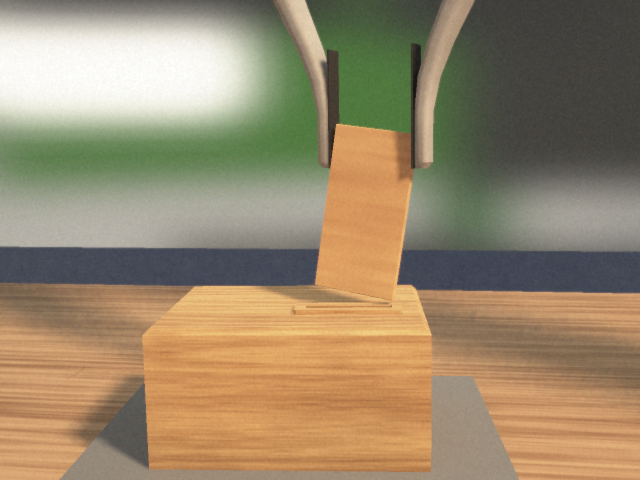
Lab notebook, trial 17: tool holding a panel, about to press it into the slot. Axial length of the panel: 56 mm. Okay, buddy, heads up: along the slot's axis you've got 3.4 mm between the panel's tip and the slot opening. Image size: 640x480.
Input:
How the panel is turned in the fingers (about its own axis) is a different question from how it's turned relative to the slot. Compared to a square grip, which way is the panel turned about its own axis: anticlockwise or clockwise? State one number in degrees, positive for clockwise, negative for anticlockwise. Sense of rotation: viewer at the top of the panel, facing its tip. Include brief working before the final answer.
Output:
Across its tip, its midline runs from (316, 284) to (393, 300)
Square in the fingers, that would run from (318, 283) to (391, 300)
So it's rolled about 6° anticlockwise
Answer: -6

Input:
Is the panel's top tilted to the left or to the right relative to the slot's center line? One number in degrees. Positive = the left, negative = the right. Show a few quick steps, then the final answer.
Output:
Tip at (354, 292)
50 mm back along its center line: (374, 145)
If it were straight, that would be at (352, 144)
The difference has a component of 22.0 px to the right
At about 3.01 px/mm, that's 22.0 / 3.01 = 7.3 mm
Its top leans asin(7.3 / 50) = 8° that way, so its tip points to the left
Answer: -8

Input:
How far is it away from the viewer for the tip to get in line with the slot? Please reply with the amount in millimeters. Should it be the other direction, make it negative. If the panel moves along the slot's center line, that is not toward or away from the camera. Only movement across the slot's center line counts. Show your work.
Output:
Tip at (354, 292), slot at (348, 306)
Gap along the axis ≈ 3.4 mm
Pushed straight in, it lands at (354, 301)
Its miss has a component of 4.5 px away from the viewer
Scale that way ≈ 0.65 px/mm
Offset = 4.5 / 0.65 = 6.9 mm
Answer: -6.9

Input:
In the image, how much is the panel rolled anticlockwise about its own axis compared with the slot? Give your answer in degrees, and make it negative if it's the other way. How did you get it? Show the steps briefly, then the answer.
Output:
Across its tip, its midline runs from (316, 284) to (393, 300)
Matched to the slot, that would run from (313, 286) to (394, 297)
So it's rolled about 18° clockwise
Answer: -18

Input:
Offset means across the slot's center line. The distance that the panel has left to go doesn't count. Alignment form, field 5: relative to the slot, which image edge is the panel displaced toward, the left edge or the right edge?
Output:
Right edge
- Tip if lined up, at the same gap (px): (348, 296)
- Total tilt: 8°
